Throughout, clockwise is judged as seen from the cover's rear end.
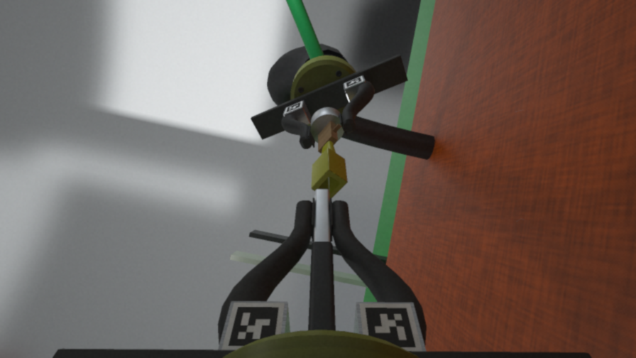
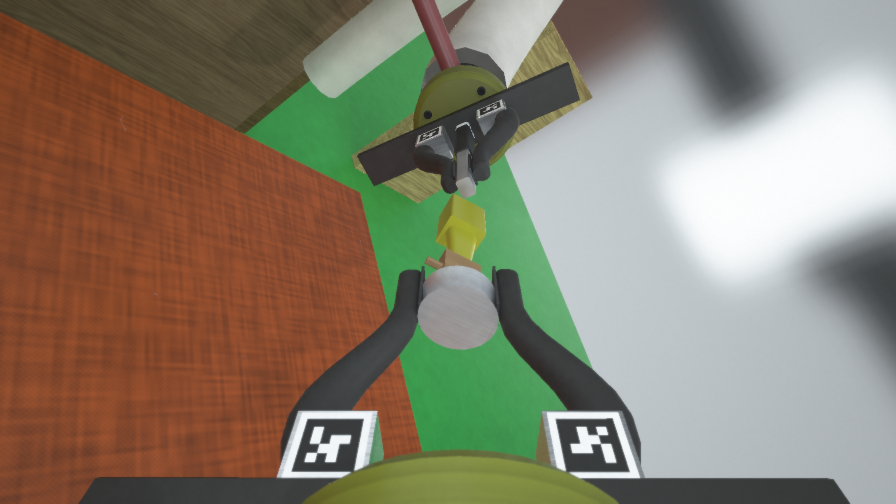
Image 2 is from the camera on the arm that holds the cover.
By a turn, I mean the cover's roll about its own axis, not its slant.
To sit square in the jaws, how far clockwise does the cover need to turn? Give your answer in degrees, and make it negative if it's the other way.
-30

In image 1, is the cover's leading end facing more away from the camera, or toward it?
toward
